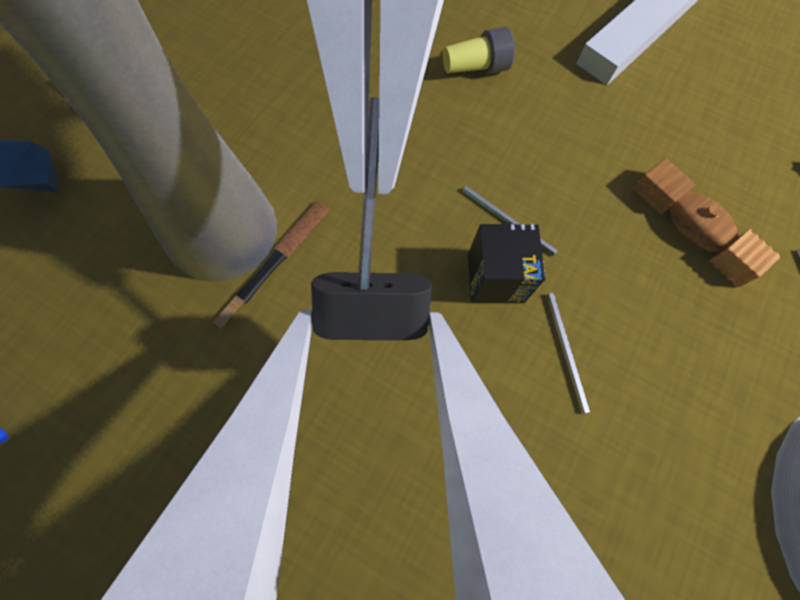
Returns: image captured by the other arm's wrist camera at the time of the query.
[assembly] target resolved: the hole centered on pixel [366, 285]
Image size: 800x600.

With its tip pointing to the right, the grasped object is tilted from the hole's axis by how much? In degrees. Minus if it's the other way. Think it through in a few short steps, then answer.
Tip at (363, 288)
50 mm back along its center line: (376, 105)
If it were straight, that would be at (365, 104)
The difference has a component of 10.4 px to the right
At about 4.1 px/mm, that's 10.4 / 4.1 = 2.5 mm
Its tail end leans asin(2.5 / 50) = 3° that way, so its tip points to the left
So: -3

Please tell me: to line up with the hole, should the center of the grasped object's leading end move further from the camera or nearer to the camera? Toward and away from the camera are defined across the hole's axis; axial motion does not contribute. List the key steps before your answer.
Tip at (363, 288), hole at (366, 285)
Gap along the axis ≈ 0.2 mm
Pushed straight in, it lands at (363, 288)
Its miss has a component of 3.8 px nearer to the camera
Scale that way ≈ 1.49 px/mm
Offset = 3.8 / 1.49 = 2.6 mm
So: Further

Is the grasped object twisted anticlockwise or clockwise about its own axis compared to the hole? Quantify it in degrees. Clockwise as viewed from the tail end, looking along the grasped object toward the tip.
Unclear from this view: somewhere between 26° clockwise and 14° anticlockwise. I'd look again from closer, or from another side.
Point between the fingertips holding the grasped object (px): (372, 192)
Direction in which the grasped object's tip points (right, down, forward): [-0.10, 0.88, 0.46]
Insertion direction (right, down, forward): [-0.05, 0.88, 0.46]
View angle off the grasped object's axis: 64°
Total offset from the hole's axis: 2.7 mm
